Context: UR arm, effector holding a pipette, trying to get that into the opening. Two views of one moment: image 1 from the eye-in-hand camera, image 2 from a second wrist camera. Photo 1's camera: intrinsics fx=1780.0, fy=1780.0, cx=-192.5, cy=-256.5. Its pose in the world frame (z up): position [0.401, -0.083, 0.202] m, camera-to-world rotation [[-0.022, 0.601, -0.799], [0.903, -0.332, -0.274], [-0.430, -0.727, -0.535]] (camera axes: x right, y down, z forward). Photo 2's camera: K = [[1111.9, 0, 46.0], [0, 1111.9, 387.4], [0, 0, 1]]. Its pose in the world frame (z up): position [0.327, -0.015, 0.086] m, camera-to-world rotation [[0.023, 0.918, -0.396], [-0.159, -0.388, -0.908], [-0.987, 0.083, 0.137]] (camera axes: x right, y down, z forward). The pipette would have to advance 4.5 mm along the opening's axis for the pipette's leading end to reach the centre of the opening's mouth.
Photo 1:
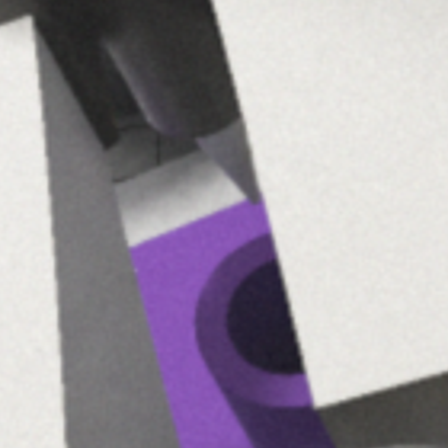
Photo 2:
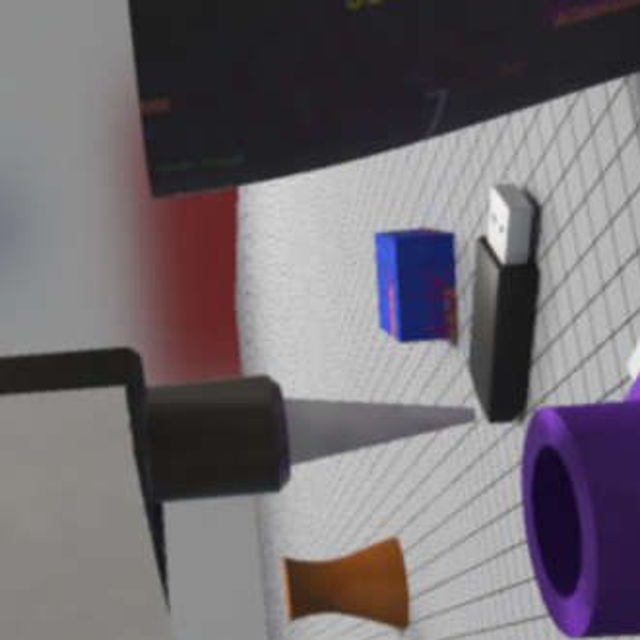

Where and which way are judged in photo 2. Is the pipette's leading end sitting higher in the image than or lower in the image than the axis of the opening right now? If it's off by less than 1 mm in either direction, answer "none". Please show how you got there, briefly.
Tip at (474, 414), opening at (555, 521)
Gap along the axis ≈ 4.5 mm
Pushed straight in, it lands at (530, 410)
Its miss has a component of 112.7 px up in the image
Scale that way ≈ 12.44 px/mm
Offset = 112.7 / 12.44 = 9.1 mm
Answer: Higher

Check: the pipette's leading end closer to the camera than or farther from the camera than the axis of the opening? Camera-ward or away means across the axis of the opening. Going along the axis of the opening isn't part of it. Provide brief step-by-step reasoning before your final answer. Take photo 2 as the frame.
Photo 2: tip at (474, 414), opening at (555, 521)
Photo 1: tip at (255, 199), opening at (292, 313)
Let g be the gap along the axis, d the offset away from photo 2's camera, and s the offset downward in photo 2
s ≈ -9.1 mm
In photo 2 it looks 5.1 mm out along the axis: 0.96 g + 0.28 d + 0.01 s = 5.1
In photo 1 it looks 1.8 mm across the axis (right is positive): -0.86 d - 0.5 s = 1.8
Solving: g = 4.5 mm, d = 3.2 mm
Answer: Farther

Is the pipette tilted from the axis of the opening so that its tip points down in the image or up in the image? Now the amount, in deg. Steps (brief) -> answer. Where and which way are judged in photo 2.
Tip at (474, 414)
20 mm back along its center line: (231, 437)
If it were straight, that would be at (231, 433)
The difference has a component of 3.8 px down in the image
At about 11.67 px/mm, that's 3.8 / 11.67 = 0.3 mm
Its rear end leans asin(0.3 / 20) = 1° that way, so its tip points up in the image
Answer: Up, 1°

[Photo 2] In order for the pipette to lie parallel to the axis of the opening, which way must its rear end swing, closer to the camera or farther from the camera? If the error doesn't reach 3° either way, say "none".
none
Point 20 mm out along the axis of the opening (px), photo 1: (224, 181)
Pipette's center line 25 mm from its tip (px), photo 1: (166, 30)
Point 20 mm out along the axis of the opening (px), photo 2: (297, 537)
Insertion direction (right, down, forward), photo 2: [0.99, -0.08, -0.14]
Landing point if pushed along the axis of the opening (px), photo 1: (269, 227)

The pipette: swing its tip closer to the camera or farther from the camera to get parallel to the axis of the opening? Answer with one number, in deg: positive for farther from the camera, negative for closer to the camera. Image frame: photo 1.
-1

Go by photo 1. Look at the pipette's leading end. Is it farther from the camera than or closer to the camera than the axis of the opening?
Farther
